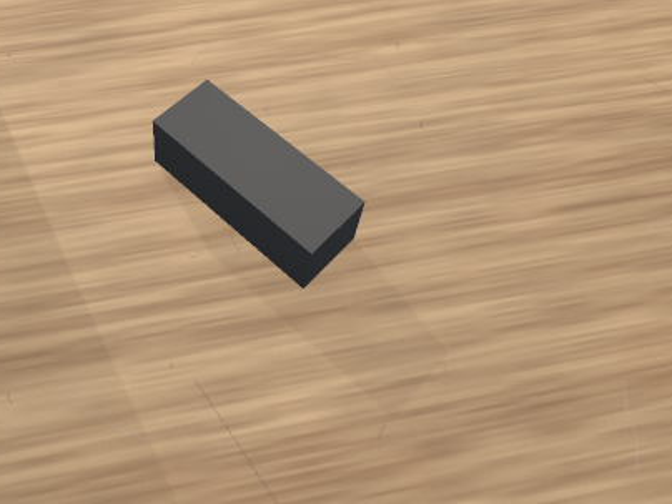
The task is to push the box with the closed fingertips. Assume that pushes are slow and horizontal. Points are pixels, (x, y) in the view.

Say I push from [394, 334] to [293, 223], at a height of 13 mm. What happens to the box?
It slides along with almost no turn.
